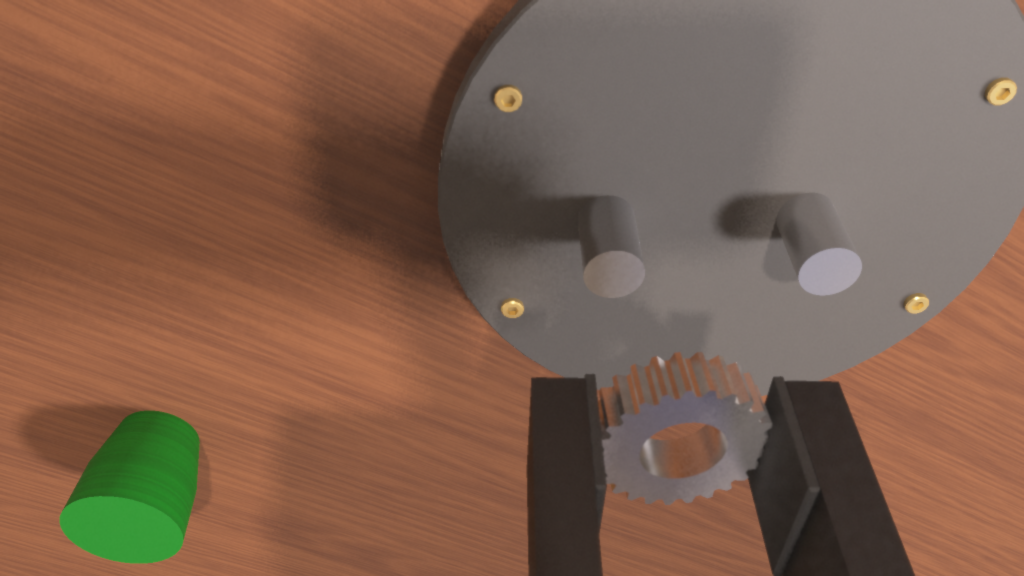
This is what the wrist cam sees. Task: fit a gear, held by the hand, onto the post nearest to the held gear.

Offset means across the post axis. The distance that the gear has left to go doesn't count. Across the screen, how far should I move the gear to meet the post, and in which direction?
6 mm to the left
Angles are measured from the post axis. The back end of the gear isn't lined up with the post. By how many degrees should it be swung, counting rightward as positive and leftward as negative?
-4°
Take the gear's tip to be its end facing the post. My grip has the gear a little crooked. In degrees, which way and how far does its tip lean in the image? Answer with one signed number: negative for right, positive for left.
4°
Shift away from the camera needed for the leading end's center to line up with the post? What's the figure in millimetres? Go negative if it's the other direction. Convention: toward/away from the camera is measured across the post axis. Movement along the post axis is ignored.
+1
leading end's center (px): (672, 412)
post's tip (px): (614, 274)
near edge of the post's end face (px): (609, 251)
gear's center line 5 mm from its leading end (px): (680, 439)
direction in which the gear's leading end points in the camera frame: [-0.07, -0.65, 0.75]
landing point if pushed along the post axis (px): (644, 264)
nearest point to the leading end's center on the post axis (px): (635, 423)
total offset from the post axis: 6 mm
